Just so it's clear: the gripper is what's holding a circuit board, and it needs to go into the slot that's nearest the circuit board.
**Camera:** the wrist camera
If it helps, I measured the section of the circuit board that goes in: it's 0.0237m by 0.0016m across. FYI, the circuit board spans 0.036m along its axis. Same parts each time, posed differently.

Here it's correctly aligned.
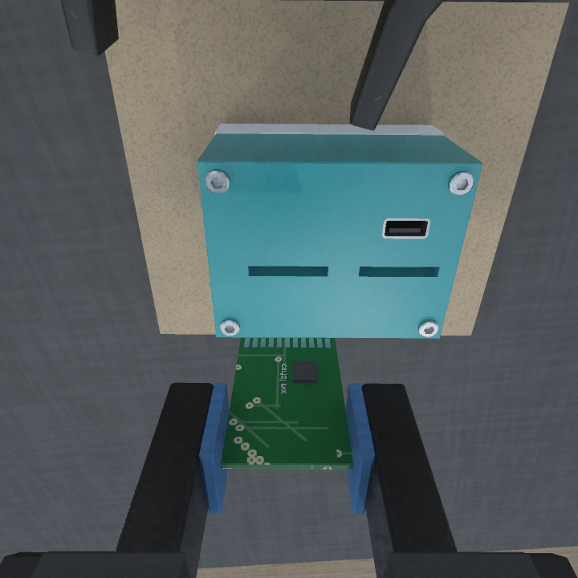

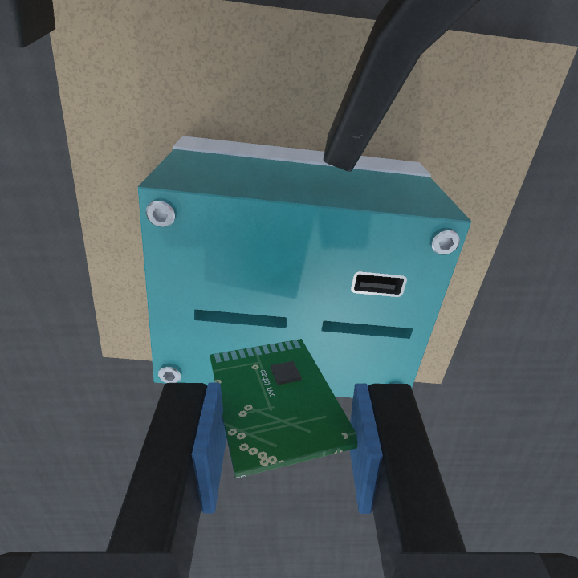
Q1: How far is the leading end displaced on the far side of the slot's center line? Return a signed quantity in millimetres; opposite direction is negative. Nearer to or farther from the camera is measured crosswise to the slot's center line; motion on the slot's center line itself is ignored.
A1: -0.9
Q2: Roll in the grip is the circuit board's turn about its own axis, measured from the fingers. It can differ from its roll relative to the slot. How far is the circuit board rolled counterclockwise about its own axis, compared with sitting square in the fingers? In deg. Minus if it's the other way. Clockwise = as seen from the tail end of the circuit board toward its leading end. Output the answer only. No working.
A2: 1
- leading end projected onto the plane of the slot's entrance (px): (259, 318)
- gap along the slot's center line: 12.9 mm

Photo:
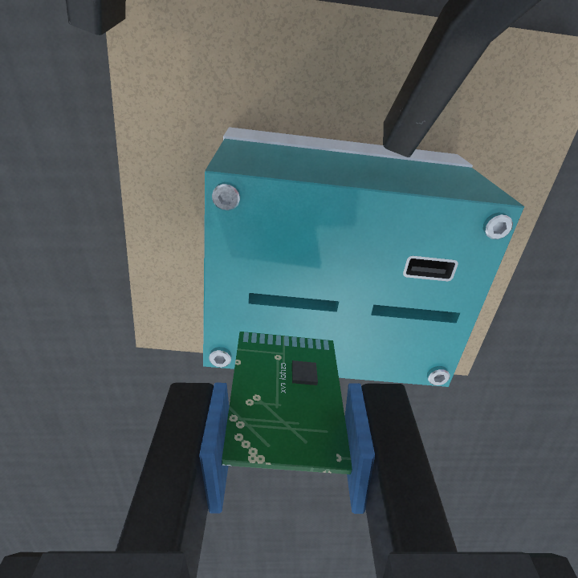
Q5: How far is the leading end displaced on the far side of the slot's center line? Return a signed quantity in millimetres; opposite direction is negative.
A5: -0.4
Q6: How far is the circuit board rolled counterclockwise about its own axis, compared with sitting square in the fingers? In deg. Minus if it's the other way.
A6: -7
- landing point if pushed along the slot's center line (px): (286, 301)
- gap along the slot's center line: 16.8 mm

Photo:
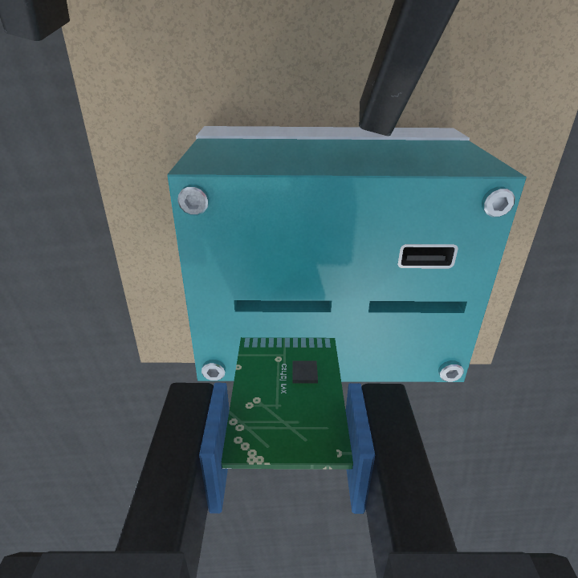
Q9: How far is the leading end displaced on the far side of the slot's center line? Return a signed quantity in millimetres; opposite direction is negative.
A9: 4.0
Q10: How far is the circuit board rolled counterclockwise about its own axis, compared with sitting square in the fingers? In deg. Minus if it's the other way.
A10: 0
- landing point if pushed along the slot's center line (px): (288, 318)
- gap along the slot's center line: 9.0 mm

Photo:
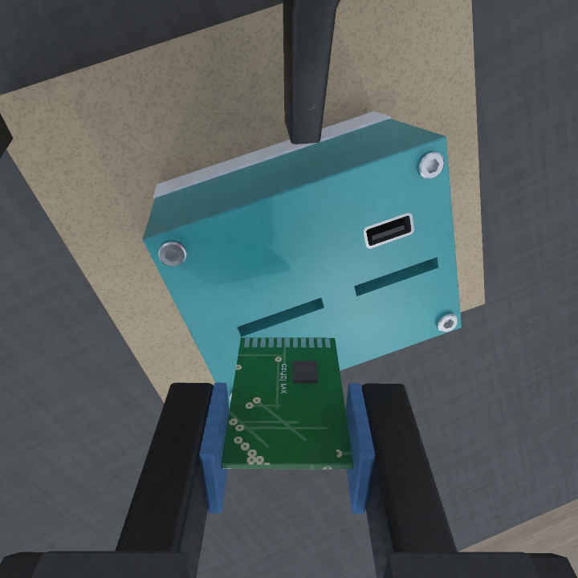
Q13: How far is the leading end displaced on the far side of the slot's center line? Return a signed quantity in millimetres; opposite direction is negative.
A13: -3.7
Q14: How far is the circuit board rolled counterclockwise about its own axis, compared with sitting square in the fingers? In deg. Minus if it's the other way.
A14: 0
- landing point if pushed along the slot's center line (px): (277, 307)
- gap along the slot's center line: 16.0 mm

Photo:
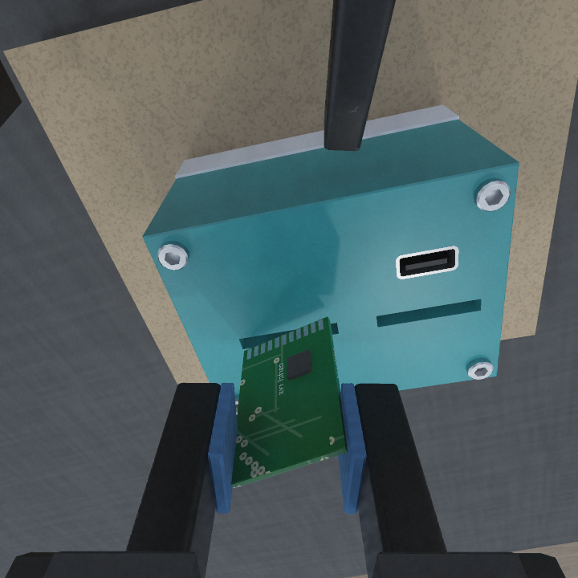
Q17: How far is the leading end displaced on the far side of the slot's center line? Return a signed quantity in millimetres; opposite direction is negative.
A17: -2.7
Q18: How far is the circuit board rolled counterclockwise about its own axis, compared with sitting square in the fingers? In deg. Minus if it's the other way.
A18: 28
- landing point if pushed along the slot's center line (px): (286, 328)
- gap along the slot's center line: 2.8 mm

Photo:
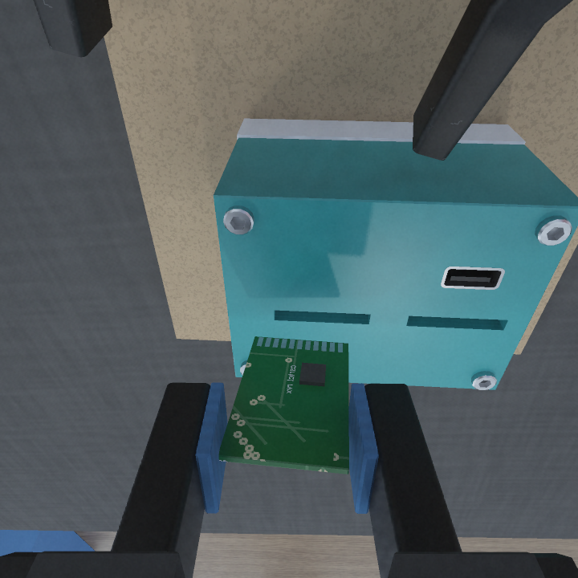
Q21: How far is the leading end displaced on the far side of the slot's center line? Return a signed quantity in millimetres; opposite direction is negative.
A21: -0.1
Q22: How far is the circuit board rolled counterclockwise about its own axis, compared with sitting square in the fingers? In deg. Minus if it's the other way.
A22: 0
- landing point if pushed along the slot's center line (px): (302, 316)
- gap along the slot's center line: 9.4 mm

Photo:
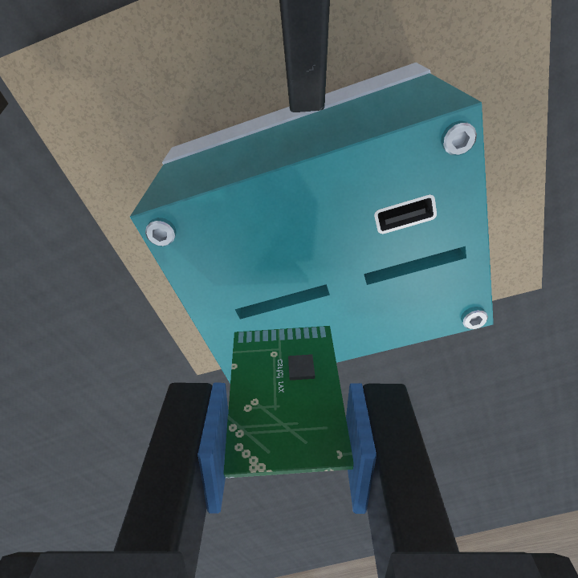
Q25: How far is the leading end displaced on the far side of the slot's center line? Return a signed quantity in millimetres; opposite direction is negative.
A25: 0.3
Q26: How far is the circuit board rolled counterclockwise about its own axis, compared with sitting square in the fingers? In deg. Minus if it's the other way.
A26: 3
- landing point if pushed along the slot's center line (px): (281, 303)
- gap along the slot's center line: 11.1 mm
